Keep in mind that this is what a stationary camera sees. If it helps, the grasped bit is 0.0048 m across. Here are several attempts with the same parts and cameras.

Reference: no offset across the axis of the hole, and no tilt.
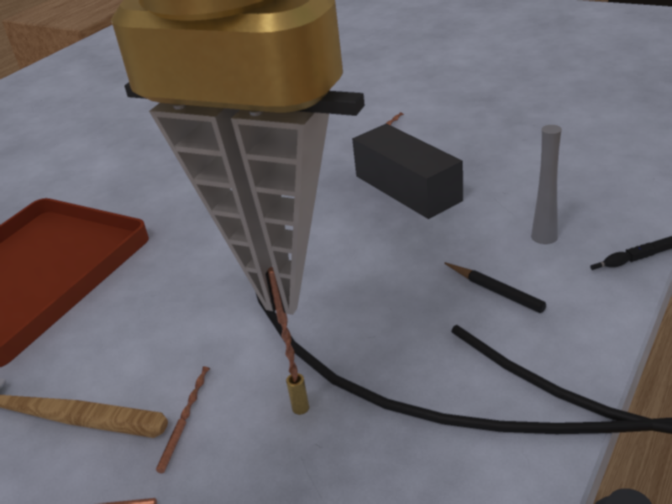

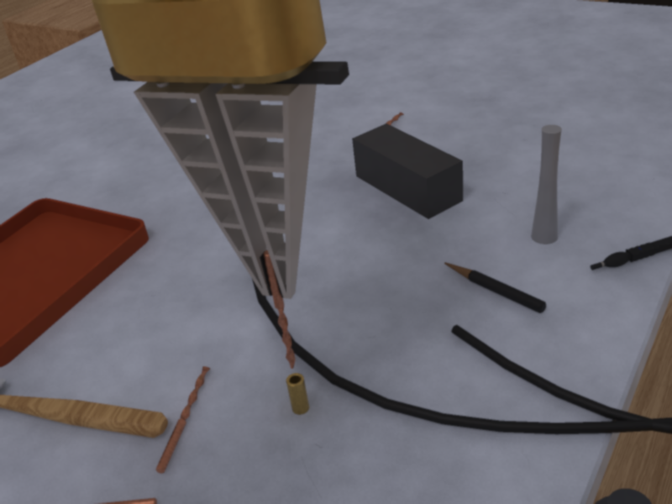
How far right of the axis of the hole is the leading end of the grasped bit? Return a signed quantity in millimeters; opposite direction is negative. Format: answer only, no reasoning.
0.0
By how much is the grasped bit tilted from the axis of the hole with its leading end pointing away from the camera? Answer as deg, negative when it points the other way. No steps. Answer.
0
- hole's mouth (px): (294, 378)
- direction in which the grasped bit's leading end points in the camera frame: [0.12, 0.80, 0.58]

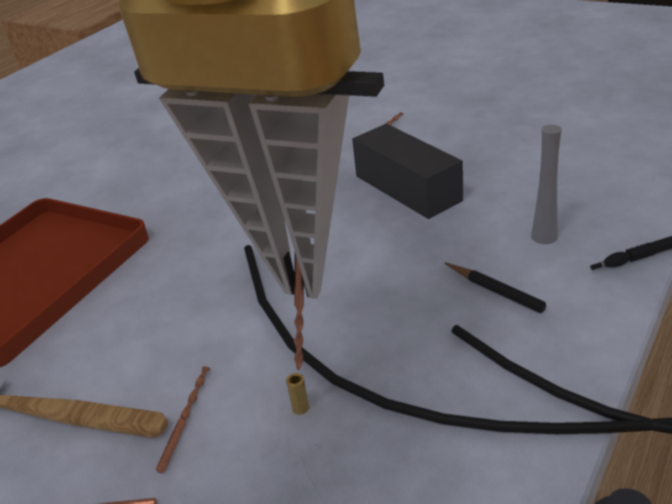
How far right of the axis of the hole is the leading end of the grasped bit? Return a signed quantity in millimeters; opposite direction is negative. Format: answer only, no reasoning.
2.9
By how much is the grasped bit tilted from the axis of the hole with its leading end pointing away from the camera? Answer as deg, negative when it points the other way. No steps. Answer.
-1
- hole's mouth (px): (294, 378)
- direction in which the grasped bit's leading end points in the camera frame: [-0.04, 0.83, 0.55]

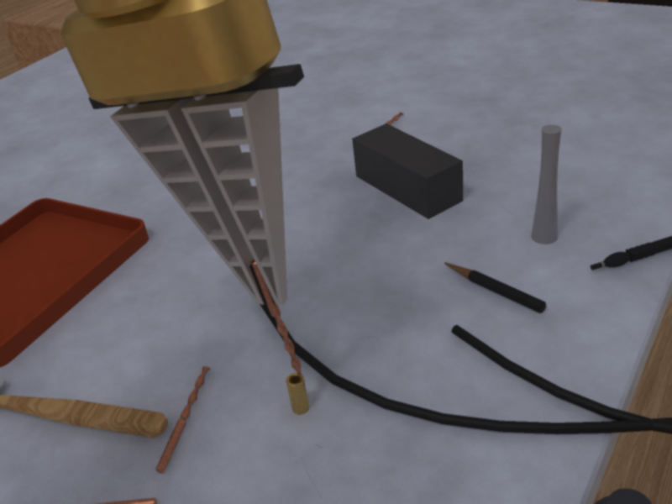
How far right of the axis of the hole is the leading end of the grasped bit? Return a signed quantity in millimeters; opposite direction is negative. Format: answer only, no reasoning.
2.9
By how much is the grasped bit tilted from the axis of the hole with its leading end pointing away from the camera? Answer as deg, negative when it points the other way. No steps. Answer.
-6
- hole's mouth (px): (294, 378)
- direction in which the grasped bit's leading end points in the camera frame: [0.26, 0.82, 0.51]

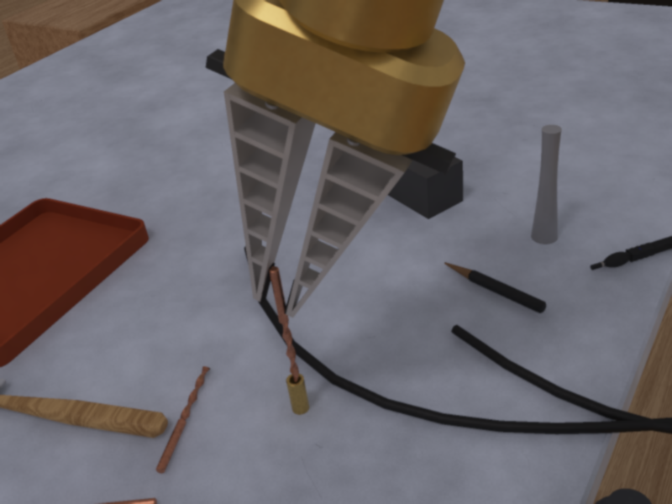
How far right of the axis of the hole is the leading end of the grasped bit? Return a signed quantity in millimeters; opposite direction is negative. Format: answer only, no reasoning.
0.5
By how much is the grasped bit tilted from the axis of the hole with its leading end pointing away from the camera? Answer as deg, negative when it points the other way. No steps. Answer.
0
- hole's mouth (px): (294, 378)
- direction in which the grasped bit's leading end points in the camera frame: [0.11, 0.80, 0.59]

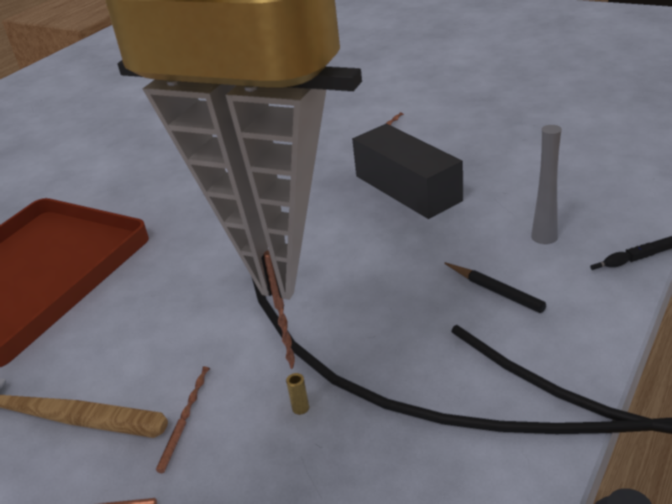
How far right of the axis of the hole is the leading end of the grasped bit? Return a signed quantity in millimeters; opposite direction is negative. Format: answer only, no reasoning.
-0.2
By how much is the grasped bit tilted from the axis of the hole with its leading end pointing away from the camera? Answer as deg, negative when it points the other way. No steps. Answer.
0
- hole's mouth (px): (294, 378)
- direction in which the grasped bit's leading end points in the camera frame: [0.11, 0.80, 0.59]

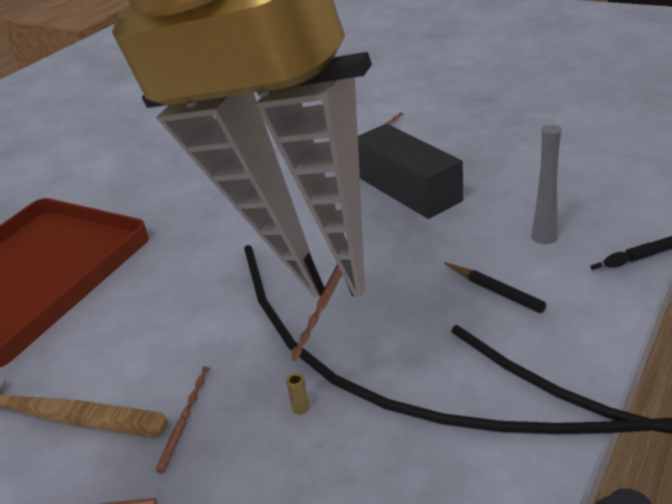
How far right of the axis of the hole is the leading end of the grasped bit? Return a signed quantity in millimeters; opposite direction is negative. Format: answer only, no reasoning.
1.4
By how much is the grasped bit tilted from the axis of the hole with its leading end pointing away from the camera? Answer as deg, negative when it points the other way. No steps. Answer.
8
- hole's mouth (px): (294, 378)
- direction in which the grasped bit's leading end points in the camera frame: [-0.37, 0.73, 0.57]
